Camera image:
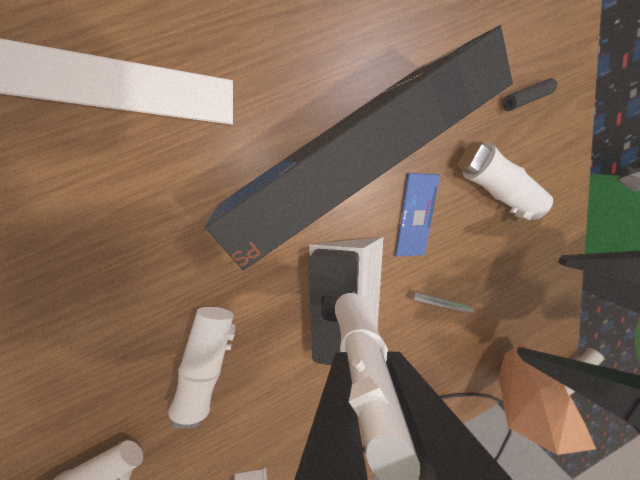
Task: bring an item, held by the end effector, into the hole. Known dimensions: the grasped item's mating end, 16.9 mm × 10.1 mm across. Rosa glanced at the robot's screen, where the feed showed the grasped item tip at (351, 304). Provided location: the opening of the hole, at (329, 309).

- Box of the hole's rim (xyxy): [320, 295, 338, 322]
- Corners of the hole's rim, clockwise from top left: (320, 295), (338, 297), (338, 322), (321, 320)
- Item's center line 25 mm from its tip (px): (358, 332)
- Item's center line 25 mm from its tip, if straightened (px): (344, 335)
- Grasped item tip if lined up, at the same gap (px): (327, 315)
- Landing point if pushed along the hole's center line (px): (352, 298)

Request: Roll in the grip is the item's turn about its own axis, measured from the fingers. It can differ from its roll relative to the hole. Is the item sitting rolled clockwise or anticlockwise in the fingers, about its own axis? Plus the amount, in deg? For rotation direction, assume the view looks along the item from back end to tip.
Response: Anticlockwise, 29°

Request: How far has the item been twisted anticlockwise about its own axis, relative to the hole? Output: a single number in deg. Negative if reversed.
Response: 29

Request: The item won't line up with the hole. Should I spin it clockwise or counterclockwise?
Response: Spin it 29° clockwise.

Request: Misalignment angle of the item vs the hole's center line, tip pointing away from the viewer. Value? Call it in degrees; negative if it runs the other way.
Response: 8

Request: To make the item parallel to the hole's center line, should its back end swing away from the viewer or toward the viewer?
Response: Away

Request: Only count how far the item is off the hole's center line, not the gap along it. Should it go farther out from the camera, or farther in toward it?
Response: Farther out from the camera, 11.8 mm.

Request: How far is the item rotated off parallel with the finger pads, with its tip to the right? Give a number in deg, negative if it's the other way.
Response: 0

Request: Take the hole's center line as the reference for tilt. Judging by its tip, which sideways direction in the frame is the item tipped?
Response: Left

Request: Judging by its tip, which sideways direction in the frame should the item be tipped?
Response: Right
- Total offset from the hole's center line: 16.2 mm
